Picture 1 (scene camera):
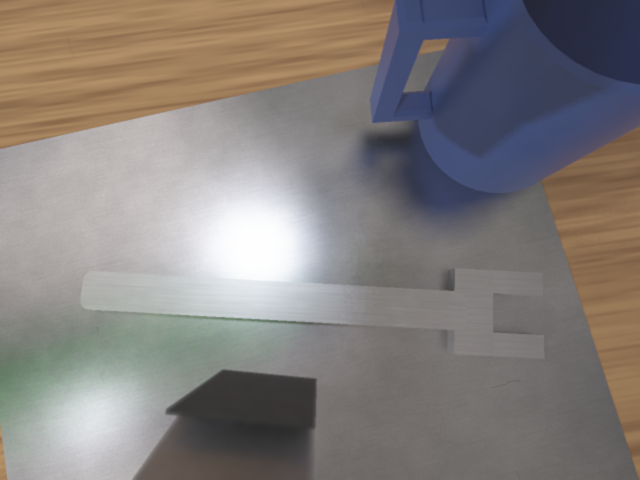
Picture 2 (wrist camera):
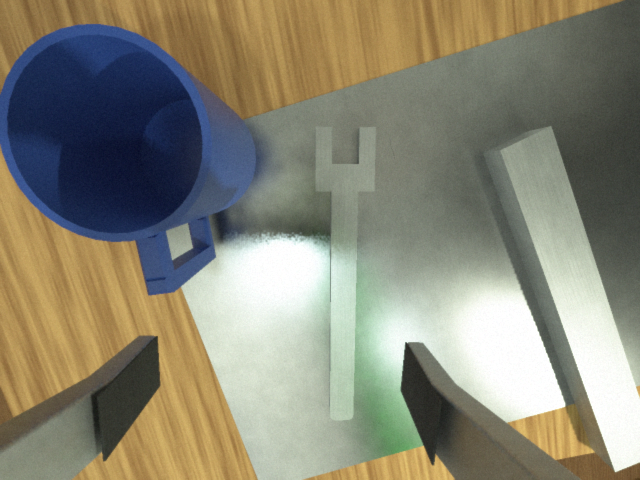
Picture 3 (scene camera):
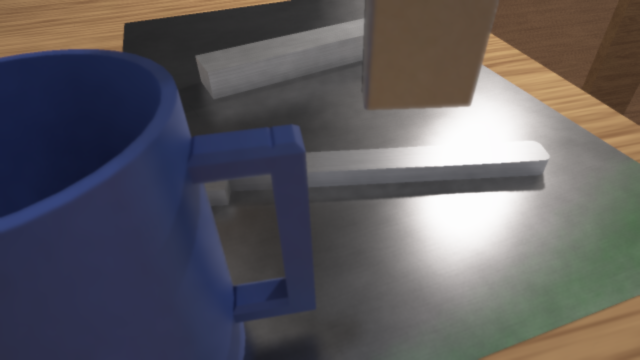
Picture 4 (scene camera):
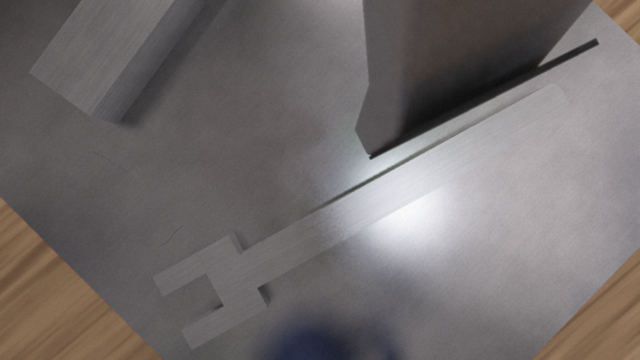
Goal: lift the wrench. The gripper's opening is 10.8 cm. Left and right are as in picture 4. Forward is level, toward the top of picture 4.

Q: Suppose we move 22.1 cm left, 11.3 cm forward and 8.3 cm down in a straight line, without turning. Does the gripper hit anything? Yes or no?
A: No
